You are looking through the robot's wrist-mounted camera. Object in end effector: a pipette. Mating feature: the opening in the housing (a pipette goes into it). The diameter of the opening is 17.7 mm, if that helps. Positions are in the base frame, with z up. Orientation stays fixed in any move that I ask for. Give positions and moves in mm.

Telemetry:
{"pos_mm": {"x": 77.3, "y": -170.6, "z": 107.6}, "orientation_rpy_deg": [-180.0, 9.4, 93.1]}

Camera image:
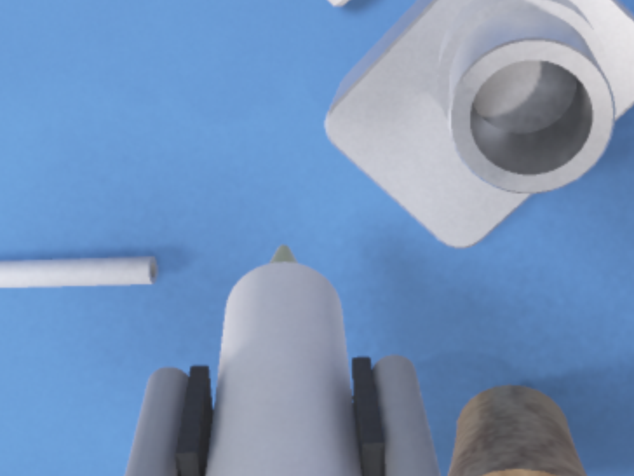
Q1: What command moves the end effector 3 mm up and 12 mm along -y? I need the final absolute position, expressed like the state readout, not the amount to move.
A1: {"x": 77.3, "y": -182.6, "z": 110.6}
